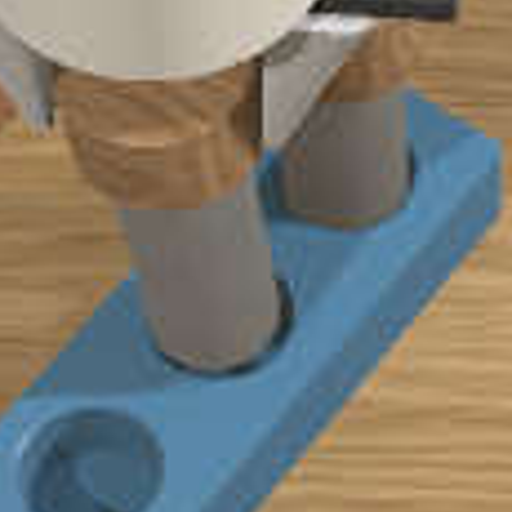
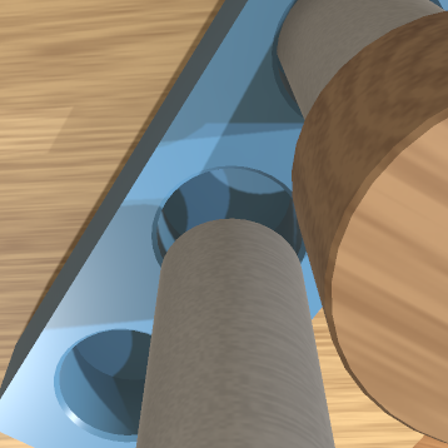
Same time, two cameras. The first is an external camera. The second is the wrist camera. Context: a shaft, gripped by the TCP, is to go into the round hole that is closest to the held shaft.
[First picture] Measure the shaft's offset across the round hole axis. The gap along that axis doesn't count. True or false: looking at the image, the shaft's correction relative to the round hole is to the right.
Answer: True
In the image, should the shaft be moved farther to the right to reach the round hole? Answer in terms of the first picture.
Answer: Yes
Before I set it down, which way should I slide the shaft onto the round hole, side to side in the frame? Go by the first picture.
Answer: Right
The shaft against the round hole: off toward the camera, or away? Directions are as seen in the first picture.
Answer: toward the camera
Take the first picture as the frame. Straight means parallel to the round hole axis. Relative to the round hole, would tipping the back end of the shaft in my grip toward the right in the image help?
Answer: Yes
